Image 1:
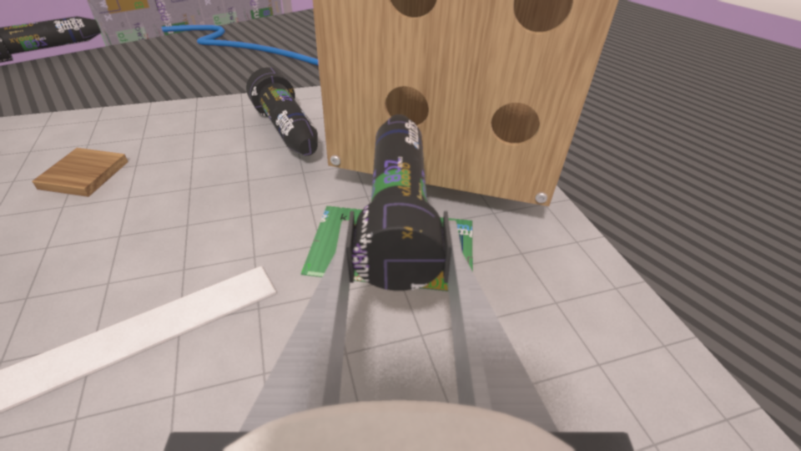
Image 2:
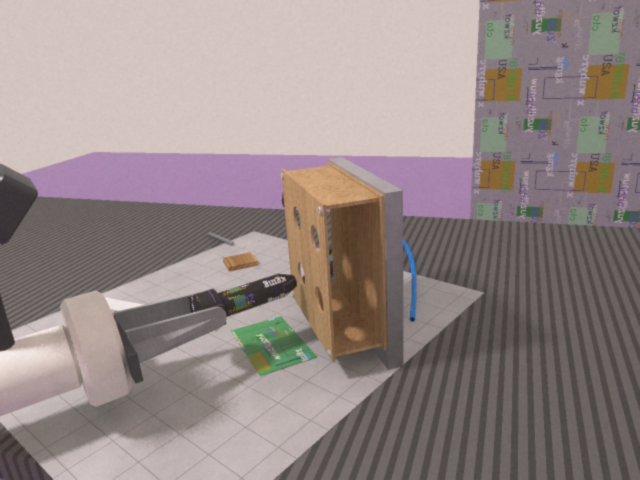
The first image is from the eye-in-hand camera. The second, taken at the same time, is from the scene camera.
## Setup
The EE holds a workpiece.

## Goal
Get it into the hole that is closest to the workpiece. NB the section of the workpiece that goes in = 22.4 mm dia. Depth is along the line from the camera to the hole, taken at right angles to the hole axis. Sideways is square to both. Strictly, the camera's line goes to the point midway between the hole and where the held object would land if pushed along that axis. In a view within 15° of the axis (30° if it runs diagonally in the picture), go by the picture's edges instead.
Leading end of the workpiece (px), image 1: [398, 125]
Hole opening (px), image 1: [406, 108]
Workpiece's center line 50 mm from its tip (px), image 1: [398, 186]
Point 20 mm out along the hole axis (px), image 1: [395, 127]
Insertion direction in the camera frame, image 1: [0.26, -0.64, 0.72]
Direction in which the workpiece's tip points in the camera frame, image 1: [0.00, -0.68, 0.74]
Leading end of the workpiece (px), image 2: [293, 281]
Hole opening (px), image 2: [301, 274]
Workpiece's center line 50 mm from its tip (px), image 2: [244, 297]
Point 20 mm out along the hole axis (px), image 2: [280, 278]
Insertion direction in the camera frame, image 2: [0.95, -0.16, 0.26]
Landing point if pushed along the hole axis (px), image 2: [301, 279]
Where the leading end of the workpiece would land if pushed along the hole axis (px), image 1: [402, 118]
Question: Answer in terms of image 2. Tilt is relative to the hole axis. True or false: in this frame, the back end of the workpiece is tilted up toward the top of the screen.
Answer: False
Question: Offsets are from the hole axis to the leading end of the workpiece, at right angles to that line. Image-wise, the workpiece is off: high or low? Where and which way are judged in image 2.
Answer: Low
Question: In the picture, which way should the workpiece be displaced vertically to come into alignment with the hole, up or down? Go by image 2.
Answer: Up
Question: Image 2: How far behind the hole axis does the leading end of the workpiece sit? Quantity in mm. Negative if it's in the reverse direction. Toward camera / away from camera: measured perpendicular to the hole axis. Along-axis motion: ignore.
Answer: +4.2
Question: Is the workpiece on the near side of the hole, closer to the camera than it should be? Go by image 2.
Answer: No
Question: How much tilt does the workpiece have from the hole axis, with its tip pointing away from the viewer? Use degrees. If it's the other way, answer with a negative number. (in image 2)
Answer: +13.5
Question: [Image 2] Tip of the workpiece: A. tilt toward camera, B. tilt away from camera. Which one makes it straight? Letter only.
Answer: A
